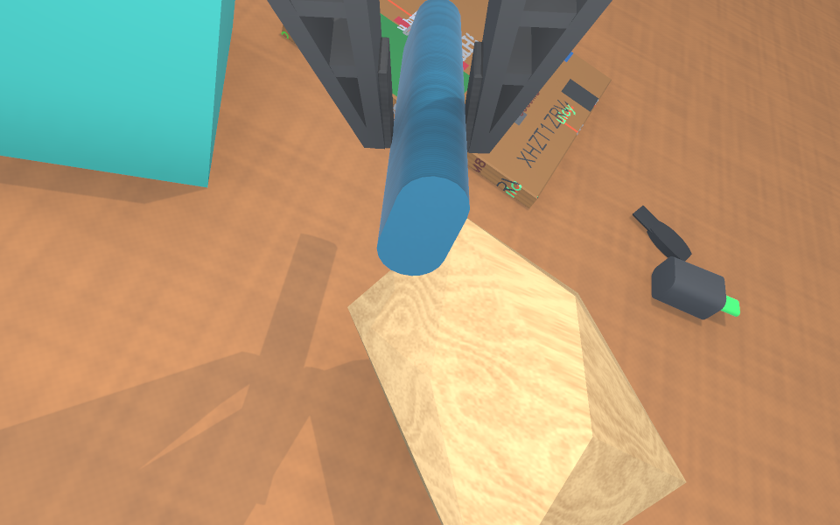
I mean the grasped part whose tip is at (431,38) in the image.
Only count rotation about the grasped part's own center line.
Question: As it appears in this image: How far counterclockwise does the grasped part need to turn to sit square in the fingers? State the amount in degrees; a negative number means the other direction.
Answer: 19

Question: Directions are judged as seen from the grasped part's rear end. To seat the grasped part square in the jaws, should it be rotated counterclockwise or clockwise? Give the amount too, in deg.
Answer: 19° counterclockwise

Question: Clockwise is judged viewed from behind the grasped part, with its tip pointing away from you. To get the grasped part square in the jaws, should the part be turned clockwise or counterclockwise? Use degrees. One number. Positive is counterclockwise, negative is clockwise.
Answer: 19
